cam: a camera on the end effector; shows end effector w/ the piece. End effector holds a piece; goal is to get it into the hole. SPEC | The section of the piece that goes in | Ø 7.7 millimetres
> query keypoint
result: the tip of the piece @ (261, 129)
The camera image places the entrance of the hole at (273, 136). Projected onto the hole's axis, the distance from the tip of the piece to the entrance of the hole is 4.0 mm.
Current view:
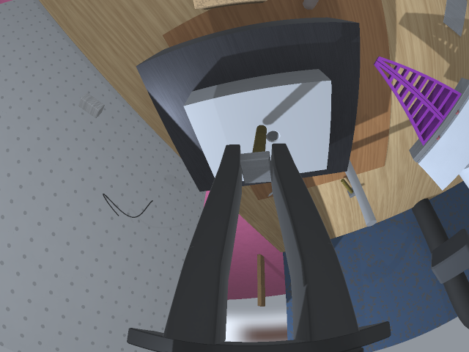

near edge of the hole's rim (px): (272, 131)
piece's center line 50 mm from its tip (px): (256, 168)
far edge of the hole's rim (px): (273, 141)
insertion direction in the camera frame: [0.04, -0.72, 0.69]
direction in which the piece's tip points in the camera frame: [0.17, -0.61, 0.77]
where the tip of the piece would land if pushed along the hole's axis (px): (261, 126)
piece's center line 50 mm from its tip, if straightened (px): (267, 178)

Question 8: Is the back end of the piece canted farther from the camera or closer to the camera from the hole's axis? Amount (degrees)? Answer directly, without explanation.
closer, 9.2°

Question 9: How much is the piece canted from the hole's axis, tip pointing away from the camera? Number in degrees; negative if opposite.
9.2

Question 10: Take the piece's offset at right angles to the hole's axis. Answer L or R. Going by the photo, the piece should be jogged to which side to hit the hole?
R

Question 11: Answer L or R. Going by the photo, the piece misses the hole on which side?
L

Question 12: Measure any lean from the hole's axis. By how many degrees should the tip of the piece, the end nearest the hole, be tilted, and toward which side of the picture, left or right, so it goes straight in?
5.4° to the left

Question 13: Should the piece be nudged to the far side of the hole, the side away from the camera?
Yes

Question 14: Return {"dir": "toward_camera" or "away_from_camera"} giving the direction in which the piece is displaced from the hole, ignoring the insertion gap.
{"dir": "toward_camera"}
